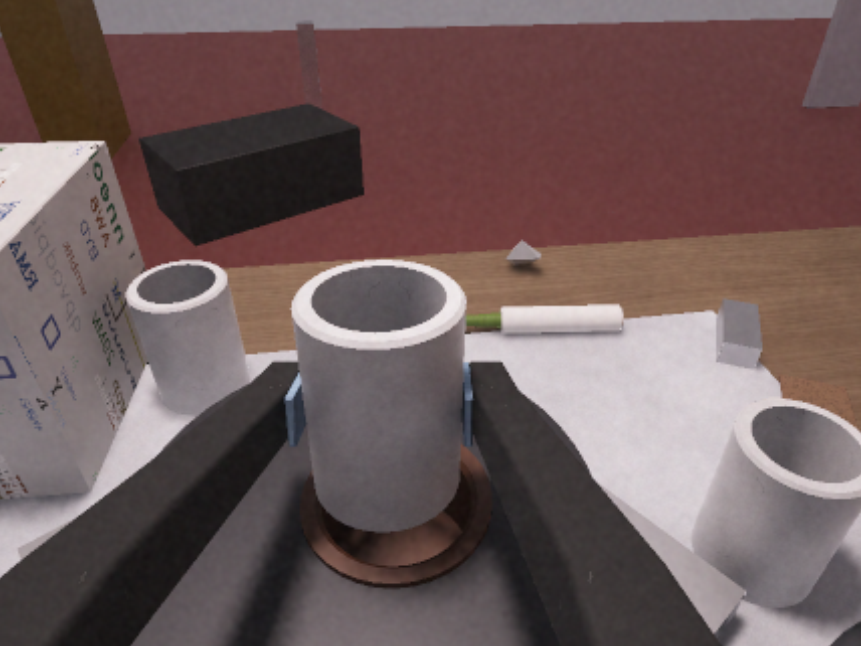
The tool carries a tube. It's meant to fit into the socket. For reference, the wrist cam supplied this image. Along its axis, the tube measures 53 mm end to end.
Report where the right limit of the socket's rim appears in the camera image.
(470, 488)
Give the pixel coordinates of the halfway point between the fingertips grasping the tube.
(387, 383)
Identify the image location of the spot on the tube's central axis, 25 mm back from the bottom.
(384, 397)
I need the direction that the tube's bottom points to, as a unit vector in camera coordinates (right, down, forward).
[-0.01, 0.85, 0.52]
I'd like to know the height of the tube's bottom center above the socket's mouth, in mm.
8.1
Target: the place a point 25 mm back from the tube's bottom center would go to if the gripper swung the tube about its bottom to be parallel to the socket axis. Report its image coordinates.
(382, 402)
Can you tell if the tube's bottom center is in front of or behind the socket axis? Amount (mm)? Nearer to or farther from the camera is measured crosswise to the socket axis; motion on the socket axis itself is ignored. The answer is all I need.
0.7 mm behind
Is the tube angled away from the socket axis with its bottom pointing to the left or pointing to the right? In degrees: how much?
1 deg left
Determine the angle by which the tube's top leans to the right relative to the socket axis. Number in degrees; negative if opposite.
1
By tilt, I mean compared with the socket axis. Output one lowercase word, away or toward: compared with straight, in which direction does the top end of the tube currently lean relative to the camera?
away
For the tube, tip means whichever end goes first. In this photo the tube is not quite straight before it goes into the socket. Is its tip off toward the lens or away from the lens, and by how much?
Toward the lens, 4°
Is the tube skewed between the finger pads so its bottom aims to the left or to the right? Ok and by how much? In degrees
1 deg left
